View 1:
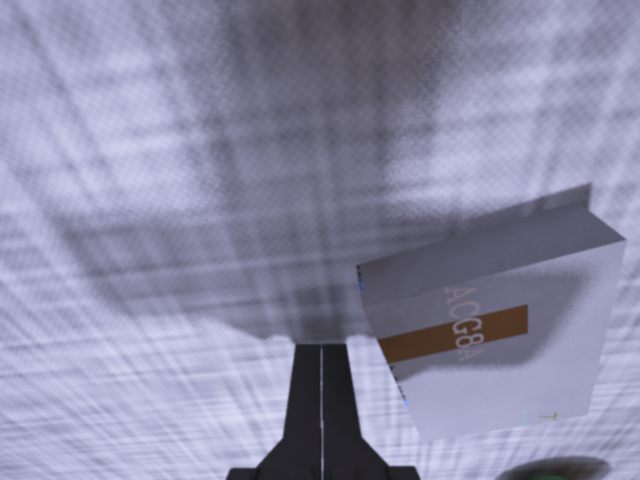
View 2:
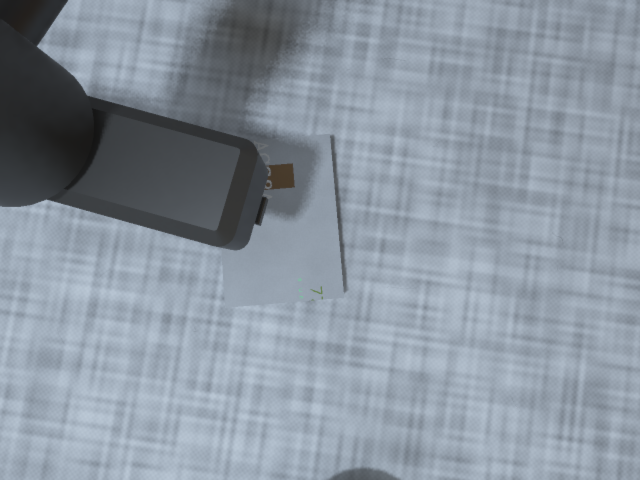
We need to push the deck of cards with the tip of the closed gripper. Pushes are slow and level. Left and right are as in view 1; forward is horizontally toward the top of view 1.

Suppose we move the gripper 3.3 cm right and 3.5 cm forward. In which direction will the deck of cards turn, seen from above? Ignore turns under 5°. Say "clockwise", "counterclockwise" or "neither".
clockwise
